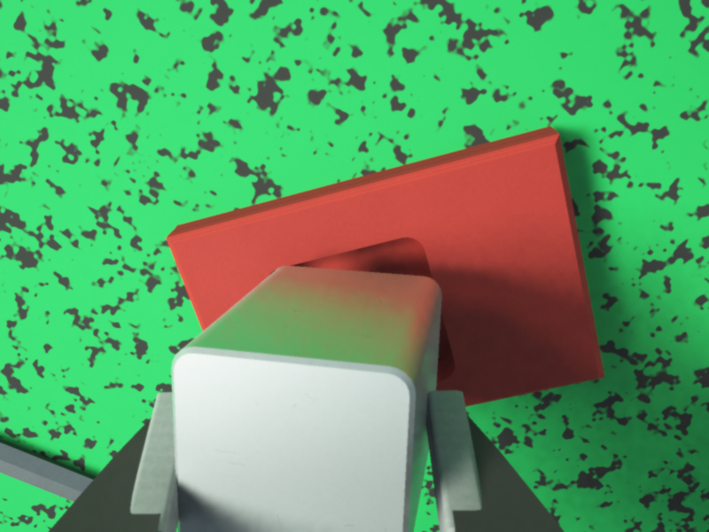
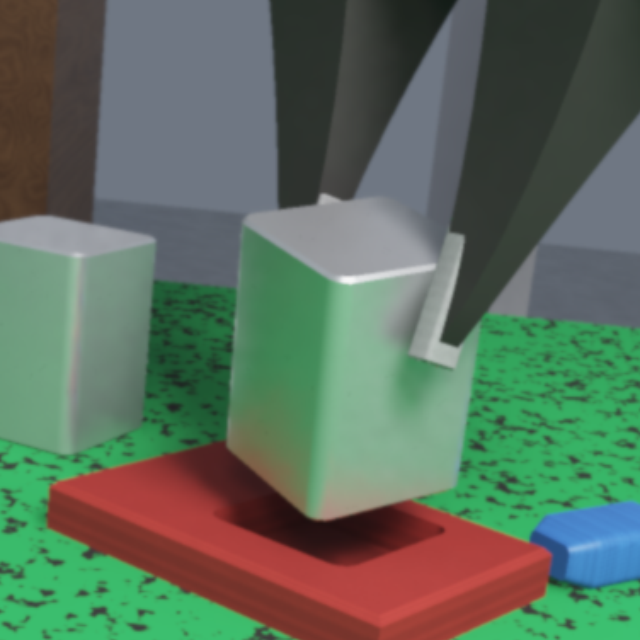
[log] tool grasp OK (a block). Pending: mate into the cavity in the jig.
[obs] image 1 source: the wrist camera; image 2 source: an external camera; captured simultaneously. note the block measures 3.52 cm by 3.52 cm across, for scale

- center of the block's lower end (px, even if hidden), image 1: [353, 351]
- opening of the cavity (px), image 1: [361, 326]
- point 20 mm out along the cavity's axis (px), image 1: [357, 370]
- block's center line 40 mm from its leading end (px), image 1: [303, 444]
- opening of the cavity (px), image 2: [329, 521]
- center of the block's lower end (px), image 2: [340, 466]
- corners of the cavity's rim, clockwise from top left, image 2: [204, 513], [317, 480], [453, 529], [344, 569]
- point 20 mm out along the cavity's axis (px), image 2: [341, 427]
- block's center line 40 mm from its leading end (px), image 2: [360, 278]
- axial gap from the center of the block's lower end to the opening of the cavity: 12.2 mm
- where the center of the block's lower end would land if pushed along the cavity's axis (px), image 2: [333, 523]
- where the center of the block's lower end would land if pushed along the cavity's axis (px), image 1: [356, 326]
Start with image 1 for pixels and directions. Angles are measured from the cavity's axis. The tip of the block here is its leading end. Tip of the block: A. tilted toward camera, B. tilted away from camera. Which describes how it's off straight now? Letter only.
B
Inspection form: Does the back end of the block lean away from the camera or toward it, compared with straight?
The back end leans 5.8° toward the camera.
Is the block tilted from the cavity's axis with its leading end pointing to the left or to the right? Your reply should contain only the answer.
right
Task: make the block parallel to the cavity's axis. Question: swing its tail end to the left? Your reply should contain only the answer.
no
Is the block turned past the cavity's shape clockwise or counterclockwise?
clockwise
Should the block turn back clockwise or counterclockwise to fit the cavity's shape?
counterclockwise
